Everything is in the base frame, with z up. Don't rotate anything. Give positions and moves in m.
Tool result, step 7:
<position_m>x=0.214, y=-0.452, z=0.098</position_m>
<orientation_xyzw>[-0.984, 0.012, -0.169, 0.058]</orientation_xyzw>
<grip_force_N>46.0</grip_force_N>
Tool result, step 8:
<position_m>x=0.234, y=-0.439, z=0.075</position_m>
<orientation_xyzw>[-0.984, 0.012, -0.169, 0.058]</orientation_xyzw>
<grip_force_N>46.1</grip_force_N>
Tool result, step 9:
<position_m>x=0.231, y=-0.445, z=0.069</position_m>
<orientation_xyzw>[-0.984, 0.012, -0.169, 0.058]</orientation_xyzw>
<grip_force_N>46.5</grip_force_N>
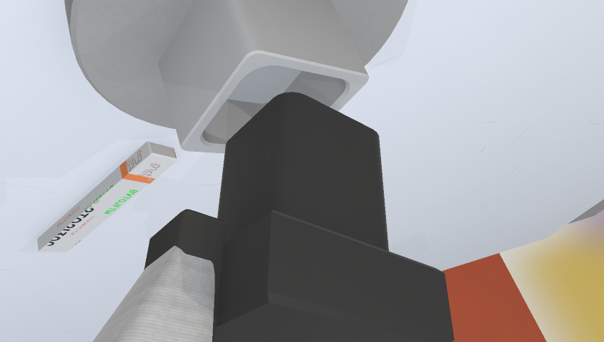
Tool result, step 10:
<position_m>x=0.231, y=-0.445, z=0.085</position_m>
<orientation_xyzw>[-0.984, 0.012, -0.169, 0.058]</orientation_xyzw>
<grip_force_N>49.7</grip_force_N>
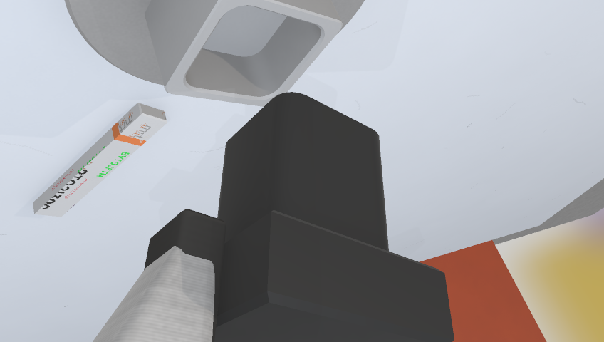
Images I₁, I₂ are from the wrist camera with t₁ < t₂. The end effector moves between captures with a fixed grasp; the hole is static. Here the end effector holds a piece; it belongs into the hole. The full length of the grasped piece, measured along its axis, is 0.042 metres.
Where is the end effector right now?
x=0.231, y=-0.445, z=0.085
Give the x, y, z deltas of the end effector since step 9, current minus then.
x=0.000, y=0.000, z=0.016
